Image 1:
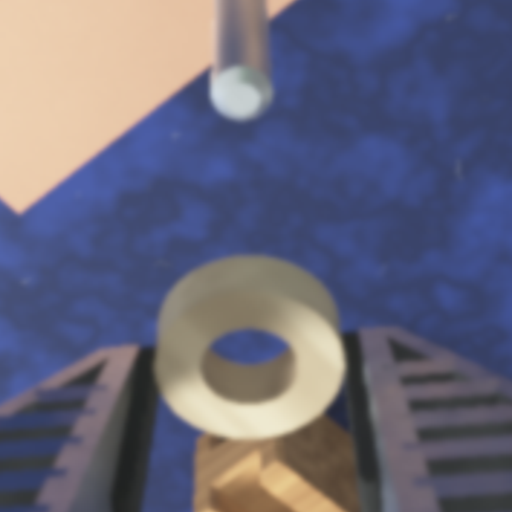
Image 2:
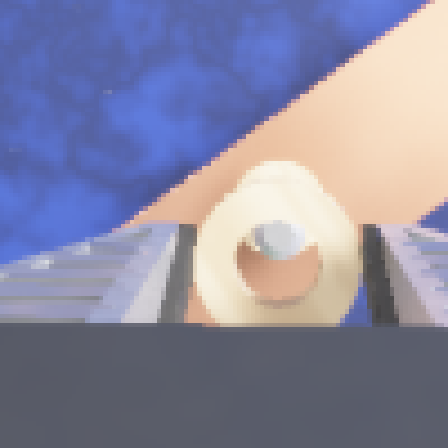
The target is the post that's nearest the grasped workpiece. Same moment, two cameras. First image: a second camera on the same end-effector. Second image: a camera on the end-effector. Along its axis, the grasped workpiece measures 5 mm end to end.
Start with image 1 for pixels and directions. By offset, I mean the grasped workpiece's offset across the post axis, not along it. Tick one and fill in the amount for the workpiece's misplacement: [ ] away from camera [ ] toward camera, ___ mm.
Away from camera, 1.7 mm
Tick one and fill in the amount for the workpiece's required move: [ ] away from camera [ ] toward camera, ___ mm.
Toward camera, 1.7 mm
